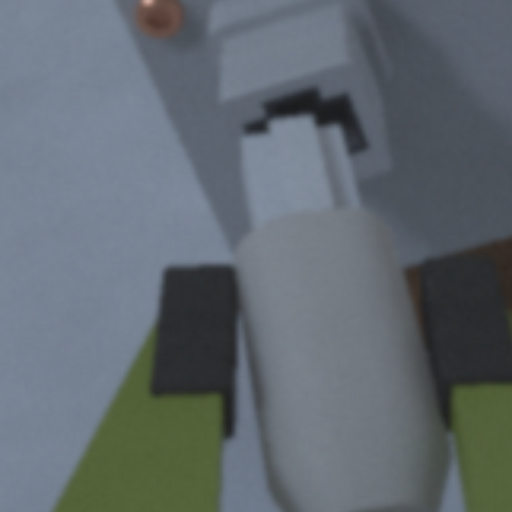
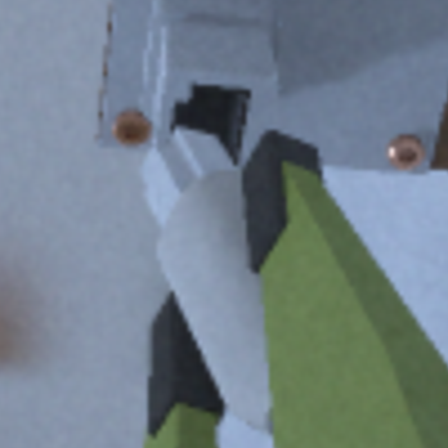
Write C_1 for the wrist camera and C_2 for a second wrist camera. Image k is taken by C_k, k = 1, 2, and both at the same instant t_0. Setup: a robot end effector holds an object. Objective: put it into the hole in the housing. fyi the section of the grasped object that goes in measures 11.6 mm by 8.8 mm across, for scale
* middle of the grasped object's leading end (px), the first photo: (290, 148)
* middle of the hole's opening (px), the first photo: (306, 136)
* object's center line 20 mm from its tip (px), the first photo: (320, 286)
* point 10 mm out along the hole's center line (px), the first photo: (309, 182)
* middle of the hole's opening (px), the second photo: (215, 125)
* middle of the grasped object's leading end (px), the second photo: (179, 164)
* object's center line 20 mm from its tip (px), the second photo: (225, 246)
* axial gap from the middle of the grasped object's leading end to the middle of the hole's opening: 1.05 cm
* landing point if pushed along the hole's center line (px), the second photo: (178, 124)
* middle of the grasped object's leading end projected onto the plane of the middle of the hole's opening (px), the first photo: (288, 102)
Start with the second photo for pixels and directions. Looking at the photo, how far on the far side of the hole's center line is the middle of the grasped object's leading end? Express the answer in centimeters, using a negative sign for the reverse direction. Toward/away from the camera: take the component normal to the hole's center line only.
-0.05
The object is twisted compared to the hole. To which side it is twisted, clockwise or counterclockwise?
Clockwise
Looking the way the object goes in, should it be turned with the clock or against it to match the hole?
Against it
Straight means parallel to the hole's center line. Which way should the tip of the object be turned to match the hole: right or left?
Right
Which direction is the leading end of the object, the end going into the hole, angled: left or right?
left
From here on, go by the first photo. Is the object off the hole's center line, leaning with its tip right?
no
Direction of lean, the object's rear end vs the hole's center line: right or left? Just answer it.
right
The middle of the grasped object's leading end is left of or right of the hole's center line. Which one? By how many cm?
0.21 cm left
